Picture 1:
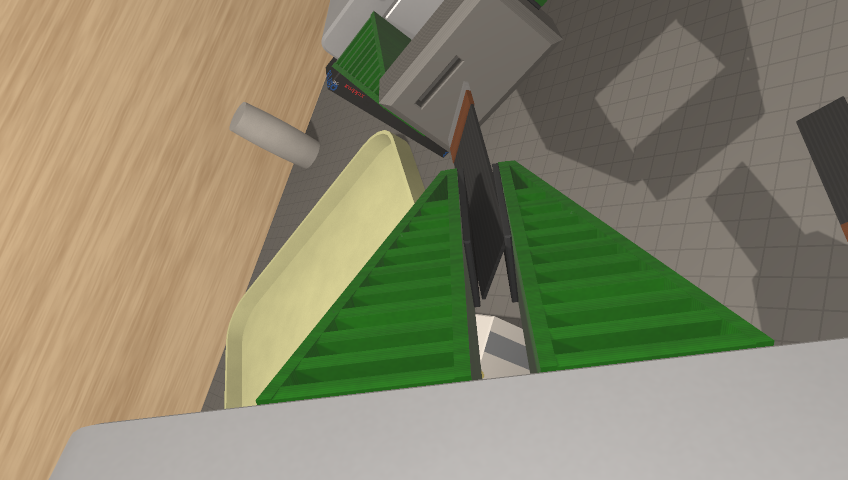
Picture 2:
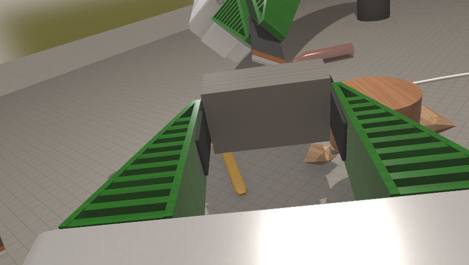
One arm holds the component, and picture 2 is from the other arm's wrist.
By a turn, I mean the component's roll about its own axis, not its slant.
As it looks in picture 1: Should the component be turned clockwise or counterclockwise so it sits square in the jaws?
counterclockwise

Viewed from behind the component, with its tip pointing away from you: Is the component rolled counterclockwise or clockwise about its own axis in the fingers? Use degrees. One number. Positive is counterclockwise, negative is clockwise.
-21

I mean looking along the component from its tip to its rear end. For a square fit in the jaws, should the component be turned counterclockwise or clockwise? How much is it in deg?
clockwise, 21°
